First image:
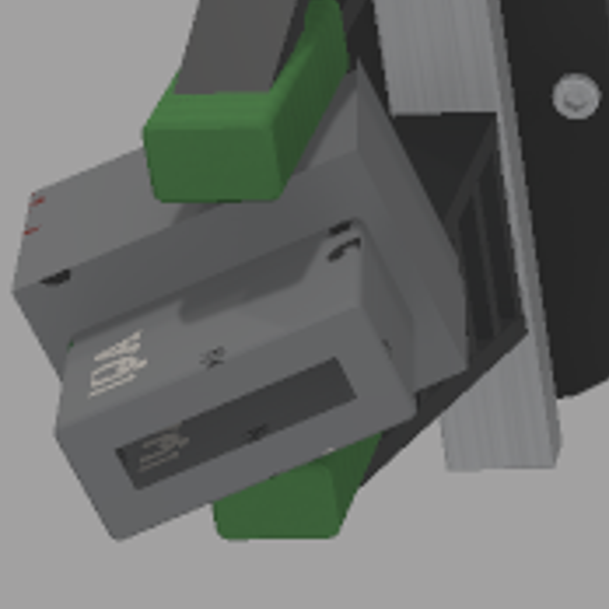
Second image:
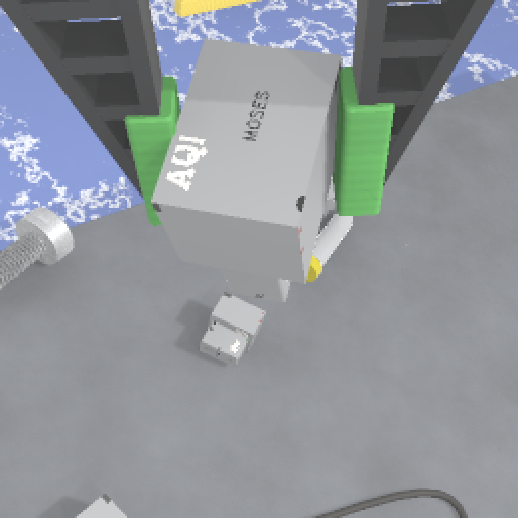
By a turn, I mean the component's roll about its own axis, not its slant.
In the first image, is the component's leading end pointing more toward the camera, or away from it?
Toward

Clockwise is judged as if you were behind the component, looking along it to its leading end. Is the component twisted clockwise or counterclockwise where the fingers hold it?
Clockwise

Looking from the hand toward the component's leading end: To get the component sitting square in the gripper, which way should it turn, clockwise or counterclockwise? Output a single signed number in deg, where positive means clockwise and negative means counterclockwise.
-16

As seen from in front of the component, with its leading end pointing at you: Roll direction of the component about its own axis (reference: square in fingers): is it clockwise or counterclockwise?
Counterclockwise
